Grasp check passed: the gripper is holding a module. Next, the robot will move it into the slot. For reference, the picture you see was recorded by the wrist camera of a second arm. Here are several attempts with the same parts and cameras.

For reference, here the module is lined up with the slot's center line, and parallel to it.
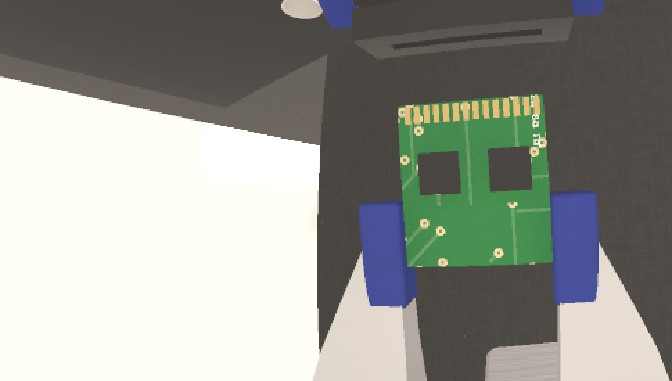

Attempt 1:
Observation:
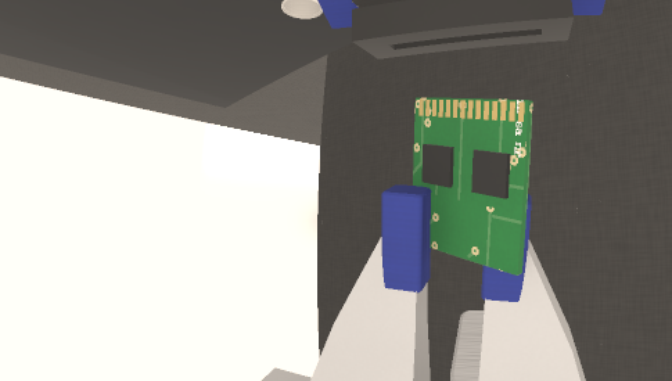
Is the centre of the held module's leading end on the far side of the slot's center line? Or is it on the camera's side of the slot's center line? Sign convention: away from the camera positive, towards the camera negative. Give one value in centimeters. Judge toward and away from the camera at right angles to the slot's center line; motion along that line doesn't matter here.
+0.03

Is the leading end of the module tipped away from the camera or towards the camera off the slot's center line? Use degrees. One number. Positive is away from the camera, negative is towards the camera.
-8

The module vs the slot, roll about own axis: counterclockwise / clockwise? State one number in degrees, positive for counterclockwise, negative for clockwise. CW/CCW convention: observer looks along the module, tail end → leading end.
+32

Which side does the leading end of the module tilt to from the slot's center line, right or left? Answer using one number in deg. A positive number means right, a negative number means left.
+6

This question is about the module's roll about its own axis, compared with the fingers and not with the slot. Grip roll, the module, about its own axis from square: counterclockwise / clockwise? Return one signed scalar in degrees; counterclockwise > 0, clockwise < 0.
+32
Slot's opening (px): (465, 38)

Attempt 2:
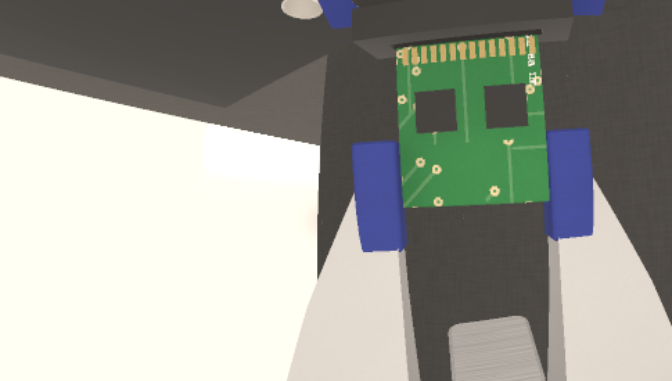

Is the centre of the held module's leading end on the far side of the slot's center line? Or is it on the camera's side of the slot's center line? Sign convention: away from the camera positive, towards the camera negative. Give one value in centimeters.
0.00

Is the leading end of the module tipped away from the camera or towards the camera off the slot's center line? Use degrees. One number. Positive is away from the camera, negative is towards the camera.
0

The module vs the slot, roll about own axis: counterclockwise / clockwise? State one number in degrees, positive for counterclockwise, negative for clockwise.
0

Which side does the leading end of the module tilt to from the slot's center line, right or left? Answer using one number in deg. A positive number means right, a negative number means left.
0

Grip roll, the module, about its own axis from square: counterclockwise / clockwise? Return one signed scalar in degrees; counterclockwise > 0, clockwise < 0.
+10
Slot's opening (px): (465, 38)

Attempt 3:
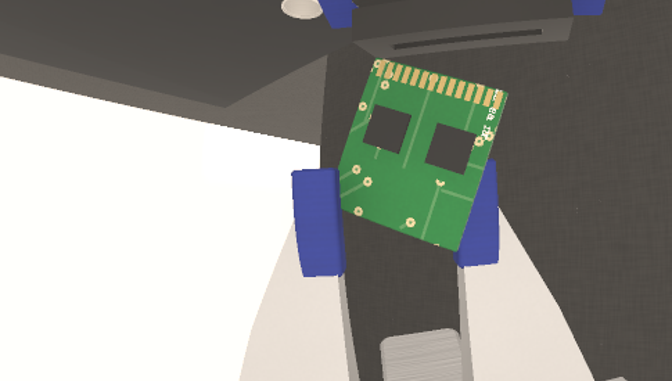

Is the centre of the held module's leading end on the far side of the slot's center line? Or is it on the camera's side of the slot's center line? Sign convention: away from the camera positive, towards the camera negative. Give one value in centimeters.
+0.22

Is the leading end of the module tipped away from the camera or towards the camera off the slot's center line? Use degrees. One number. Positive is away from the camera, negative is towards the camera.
+1

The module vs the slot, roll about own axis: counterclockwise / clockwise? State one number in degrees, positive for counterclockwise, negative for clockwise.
+1

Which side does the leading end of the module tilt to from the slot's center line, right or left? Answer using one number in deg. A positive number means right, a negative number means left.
+21

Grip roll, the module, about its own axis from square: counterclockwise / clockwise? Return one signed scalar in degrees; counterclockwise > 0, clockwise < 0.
+20
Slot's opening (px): (465, 38)

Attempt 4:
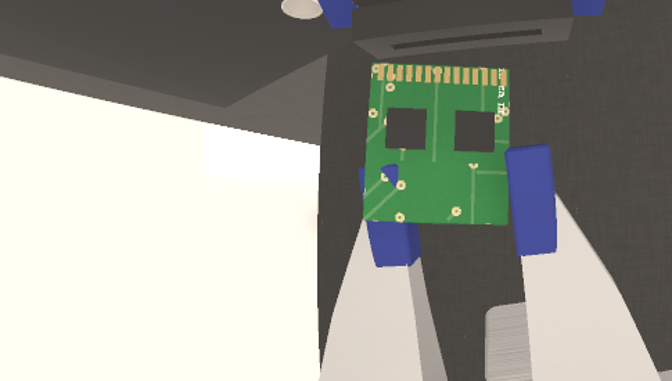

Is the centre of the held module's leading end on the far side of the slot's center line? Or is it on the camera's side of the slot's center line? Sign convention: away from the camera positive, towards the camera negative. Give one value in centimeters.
+0.49

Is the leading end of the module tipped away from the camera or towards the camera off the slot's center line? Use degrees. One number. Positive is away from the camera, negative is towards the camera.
+5

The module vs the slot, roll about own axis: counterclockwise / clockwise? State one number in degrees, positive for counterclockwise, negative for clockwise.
-15

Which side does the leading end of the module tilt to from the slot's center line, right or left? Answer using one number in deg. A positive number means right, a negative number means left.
+5

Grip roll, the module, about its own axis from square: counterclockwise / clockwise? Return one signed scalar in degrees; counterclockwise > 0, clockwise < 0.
-15
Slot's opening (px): (465, 38)

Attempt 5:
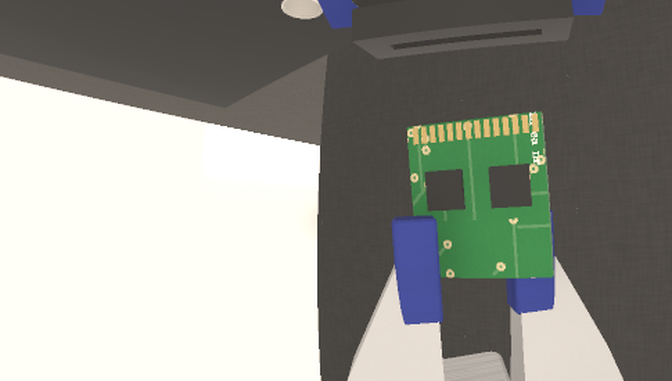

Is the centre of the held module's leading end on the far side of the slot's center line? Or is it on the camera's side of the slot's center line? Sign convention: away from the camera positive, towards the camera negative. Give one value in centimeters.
+0.34

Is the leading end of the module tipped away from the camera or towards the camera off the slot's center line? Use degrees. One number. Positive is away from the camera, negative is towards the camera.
0

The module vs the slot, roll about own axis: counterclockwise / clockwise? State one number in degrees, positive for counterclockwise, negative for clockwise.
+11

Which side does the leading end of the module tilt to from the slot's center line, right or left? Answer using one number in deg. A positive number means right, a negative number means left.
-1

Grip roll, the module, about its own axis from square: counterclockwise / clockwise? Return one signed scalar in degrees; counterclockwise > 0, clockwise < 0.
+28
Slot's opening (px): (465, 38)

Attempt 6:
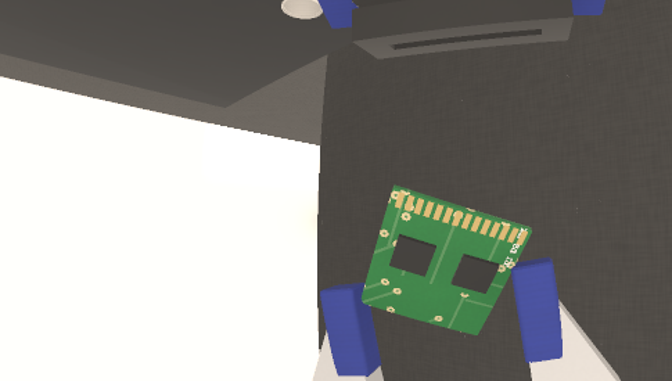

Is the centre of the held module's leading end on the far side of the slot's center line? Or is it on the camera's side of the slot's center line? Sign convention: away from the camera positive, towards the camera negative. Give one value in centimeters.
+0.05

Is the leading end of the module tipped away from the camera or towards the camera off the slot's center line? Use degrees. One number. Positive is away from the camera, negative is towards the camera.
-27

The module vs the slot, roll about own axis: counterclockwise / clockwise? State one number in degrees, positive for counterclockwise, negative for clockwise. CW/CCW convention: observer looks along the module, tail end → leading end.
-11

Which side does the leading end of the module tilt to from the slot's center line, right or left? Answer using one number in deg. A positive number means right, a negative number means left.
+22

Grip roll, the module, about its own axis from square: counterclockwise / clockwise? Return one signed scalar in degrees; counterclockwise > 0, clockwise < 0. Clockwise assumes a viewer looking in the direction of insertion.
-1
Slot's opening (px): (465, 38)

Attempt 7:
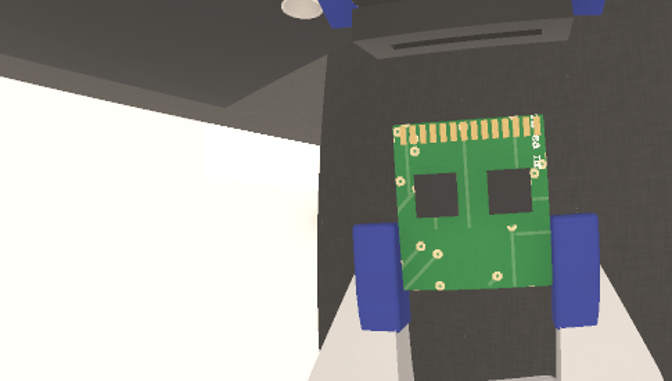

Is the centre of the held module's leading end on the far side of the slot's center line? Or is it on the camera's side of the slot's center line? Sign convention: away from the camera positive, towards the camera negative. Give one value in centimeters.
-0.24

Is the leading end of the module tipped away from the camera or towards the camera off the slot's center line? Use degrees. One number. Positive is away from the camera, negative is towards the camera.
0

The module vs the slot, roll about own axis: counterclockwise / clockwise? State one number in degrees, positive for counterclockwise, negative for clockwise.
-2

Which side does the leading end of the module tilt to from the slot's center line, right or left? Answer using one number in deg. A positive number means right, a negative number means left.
0

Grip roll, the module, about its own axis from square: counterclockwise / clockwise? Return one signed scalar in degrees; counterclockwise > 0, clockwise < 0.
0
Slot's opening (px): (465, 38)
